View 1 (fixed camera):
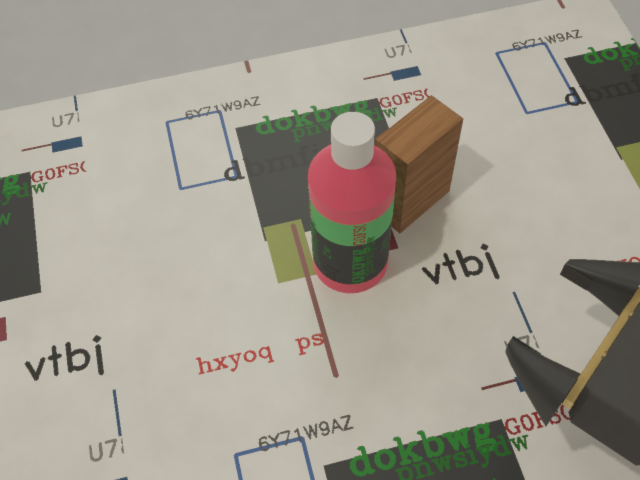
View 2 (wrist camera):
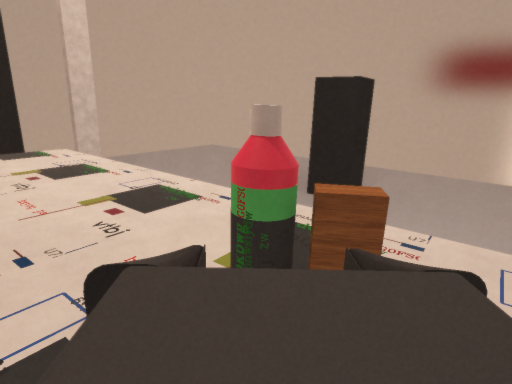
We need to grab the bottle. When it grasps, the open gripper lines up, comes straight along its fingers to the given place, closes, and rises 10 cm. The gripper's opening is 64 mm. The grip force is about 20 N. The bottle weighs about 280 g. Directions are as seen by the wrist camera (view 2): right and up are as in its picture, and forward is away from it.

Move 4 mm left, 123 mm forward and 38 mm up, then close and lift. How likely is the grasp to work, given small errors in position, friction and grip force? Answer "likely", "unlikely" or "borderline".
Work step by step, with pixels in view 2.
Open fingertips: [224, 182] and [299, 184]
Their height above the table: 104 mm
Way in: clear.
The fingers overlap it by 9 mm from their tips.
They meet a corner or a slope.
That's too steep for friction to hold.
Answer: unlikely
